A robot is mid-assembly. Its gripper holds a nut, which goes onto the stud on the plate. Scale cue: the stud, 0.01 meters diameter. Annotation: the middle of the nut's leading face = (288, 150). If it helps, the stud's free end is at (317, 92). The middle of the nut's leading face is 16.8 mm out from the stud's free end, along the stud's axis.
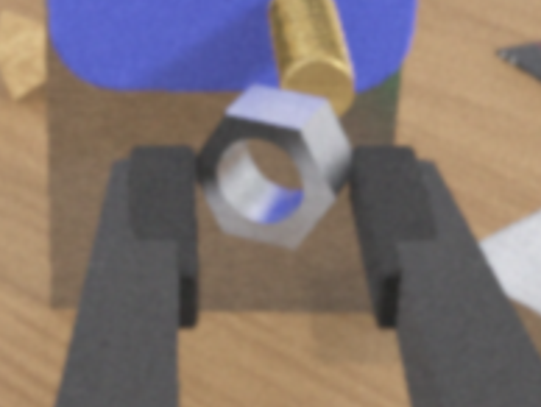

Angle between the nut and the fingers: 26°
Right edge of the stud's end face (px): (354, 85)
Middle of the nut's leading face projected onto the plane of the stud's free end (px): (279, 91)
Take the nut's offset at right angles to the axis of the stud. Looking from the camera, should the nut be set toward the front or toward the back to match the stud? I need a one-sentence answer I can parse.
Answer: It should be set toward the back.
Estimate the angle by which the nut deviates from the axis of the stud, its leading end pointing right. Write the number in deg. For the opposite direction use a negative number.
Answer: 26
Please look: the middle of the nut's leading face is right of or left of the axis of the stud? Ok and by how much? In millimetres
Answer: Left, 5 mm
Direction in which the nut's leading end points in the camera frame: [0.44, -0.45, 0.78]
